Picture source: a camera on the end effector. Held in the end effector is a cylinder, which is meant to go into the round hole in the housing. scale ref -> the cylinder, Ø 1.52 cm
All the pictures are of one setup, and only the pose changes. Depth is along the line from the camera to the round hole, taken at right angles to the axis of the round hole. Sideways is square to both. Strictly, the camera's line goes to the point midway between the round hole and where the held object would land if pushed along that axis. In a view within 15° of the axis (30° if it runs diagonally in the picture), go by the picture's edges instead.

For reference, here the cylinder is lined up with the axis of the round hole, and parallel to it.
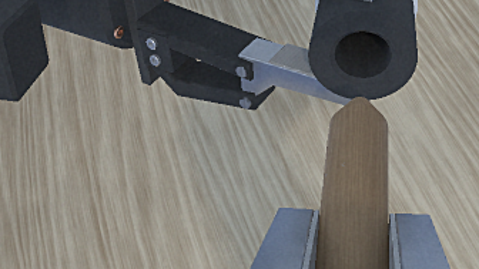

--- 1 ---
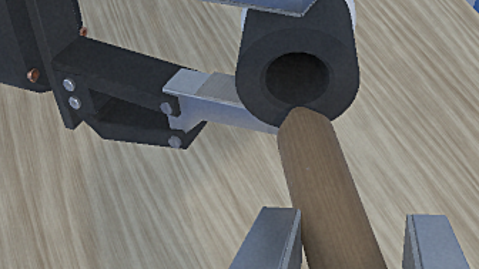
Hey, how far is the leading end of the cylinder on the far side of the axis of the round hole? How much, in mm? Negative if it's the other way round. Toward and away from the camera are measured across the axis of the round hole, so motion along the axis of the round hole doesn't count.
10
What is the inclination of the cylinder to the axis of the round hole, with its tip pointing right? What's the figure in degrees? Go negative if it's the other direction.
-10
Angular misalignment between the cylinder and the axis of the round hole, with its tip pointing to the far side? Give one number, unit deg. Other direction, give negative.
3
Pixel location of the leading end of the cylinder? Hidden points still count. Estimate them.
(299, 115)
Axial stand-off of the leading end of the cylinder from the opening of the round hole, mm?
2 mm

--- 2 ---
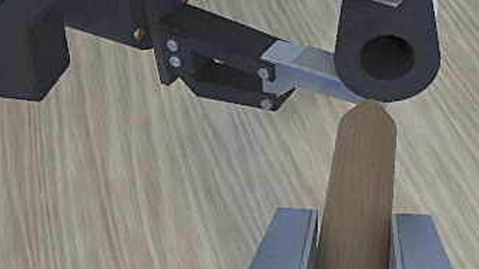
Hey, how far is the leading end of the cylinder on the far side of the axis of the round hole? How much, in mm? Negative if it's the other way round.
-2
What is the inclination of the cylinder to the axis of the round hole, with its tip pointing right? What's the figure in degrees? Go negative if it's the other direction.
3
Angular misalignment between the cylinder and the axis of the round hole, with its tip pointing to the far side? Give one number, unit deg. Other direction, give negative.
1
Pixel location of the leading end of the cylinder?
(370, 107)
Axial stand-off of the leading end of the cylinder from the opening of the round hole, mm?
25 mm

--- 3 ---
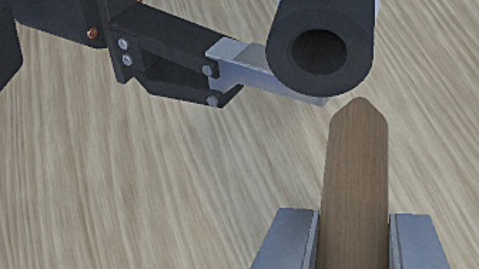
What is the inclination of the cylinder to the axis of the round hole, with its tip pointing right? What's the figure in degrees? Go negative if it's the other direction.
0
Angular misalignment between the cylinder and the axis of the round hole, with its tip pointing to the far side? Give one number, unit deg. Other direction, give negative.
0
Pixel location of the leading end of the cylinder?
(359, 105)
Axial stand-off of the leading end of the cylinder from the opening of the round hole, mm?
24 mm

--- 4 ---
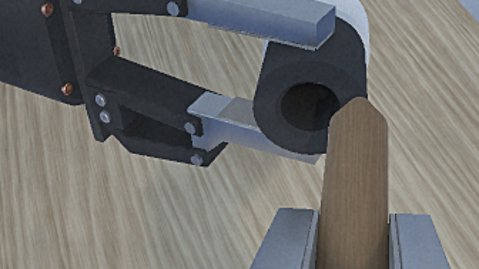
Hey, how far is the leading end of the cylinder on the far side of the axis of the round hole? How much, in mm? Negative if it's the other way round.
-7
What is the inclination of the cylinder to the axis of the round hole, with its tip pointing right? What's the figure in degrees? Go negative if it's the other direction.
3
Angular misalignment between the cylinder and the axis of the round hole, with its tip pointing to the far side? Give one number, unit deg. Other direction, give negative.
-5
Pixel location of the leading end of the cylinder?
(359, 105)
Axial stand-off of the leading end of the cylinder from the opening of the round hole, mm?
6 mm

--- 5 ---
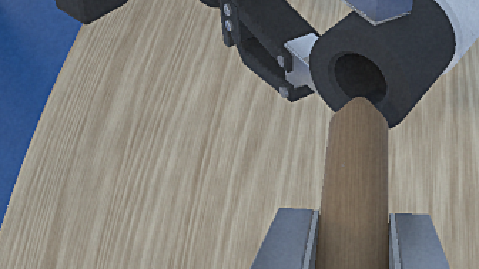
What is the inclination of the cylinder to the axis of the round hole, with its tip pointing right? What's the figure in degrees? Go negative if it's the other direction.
-24
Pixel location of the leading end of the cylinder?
(359, 105)
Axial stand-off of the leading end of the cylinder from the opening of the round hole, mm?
7 mm

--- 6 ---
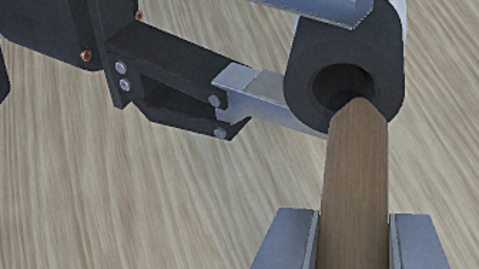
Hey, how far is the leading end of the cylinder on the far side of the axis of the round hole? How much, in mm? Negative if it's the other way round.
2
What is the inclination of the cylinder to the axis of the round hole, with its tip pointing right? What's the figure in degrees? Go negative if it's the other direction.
0
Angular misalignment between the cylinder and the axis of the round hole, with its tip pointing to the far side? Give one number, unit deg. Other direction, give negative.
0
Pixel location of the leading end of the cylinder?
(359, 105)
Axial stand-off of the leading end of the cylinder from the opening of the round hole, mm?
2 mm

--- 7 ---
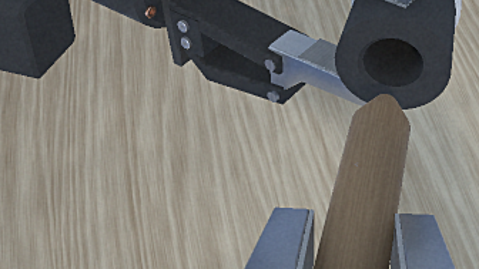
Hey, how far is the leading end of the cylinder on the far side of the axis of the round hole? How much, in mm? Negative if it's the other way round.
2
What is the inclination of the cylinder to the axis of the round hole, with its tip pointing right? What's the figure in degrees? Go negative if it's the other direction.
0
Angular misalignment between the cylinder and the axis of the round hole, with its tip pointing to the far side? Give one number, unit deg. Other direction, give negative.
0
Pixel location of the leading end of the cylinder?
(385, 102)
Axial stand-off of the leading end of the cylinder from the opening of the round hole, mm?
13 mm
